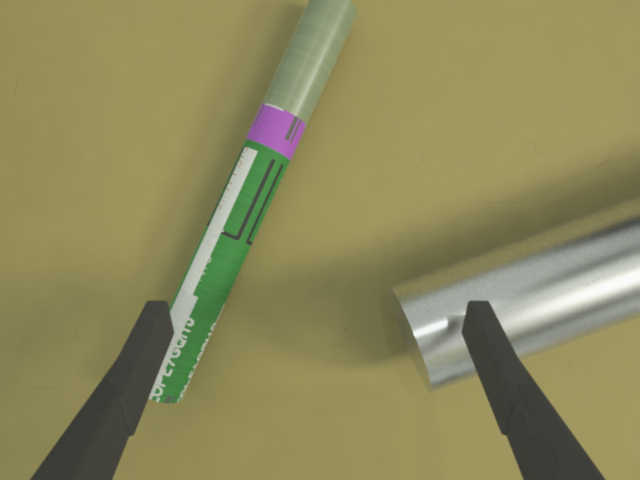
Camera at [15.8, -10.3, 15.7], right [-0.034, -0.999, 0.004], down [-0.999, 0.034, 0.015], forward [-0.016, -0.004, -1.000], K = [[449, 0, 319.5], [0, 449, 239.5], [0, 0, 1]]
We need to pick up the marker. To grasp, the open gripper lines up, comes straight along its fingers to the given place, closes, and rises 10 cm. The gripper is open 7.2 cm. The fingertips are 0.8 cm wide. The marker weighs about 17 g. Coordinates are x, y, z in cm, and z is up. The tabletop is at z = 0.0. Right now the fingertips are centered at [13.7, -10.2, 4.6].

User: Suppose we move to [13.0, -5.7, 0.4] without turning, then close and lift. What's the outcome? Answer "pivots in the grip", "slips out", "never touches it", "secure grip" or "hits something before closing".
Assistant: secure grip

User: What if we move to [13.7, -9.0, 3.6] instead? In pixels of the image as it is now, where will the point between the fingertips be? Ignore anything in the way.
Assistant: [272, 311]
